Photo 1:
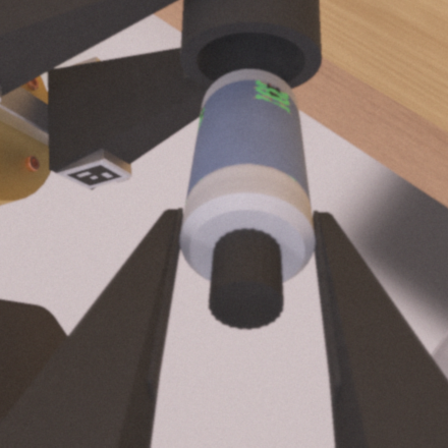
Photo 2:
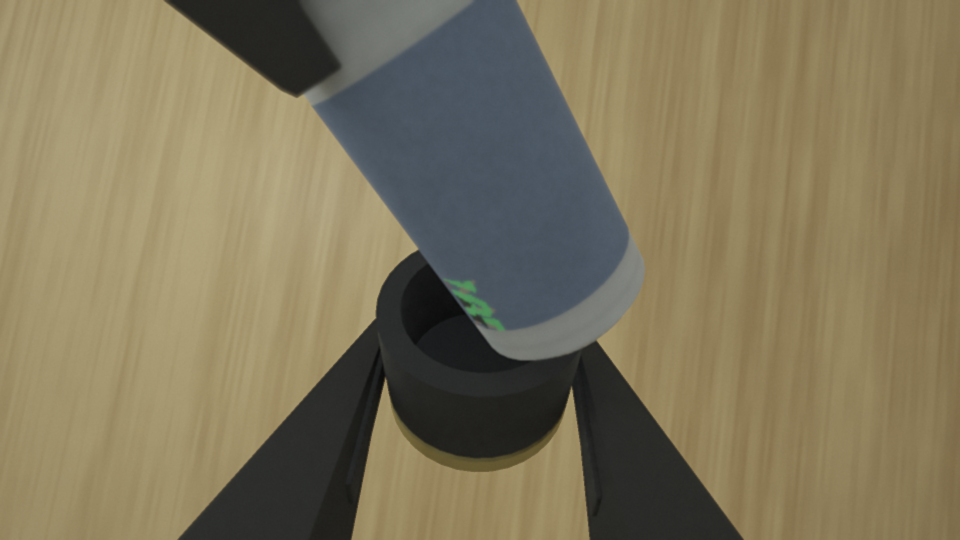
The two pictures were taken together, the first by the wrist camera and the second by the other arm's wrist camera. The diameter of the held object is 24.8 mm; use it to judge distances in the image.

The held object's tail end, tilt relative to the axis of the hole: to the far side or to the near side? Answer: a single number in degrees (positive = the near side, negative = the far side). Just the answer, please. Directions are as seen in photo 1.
34
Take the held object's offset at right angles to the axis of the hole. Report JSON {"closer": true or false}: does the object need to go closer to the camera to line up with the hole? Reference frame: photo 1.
{"closer": true}
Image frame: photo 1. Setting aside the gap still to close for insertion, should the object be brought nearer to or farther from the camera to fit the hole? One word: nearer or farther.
nearer
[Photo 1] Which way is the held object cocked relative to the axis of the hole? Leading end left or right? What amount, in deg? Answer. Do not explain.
0 deg
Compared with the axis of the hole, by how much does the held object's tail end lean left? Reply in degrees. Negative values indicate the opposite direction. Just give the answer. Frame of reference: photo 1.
0
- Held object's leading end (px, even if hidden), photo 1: [250, 109]
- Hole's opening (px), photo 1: [251, 63]
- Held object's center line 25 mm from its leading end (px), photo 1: [249, 167]
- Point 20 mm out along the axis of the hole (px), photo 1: [250, 141]
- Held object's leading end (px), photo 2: [566, 302]
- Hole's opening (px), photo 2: [482, 304]
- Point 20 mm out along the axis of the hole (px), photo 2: [487, 204]
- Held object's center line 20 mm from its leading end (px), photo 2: [498, 192]
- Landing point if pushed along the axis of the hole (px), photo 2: [560, 328]
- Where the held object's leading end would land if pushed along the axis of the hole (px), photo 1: [250, 88]
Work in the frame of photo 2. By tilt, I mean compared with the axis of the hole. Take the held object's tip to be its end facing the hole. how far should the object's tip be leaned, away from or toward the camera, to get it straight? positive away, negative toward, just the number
+8°
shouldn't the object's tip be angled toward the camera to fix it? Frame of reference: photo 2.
no
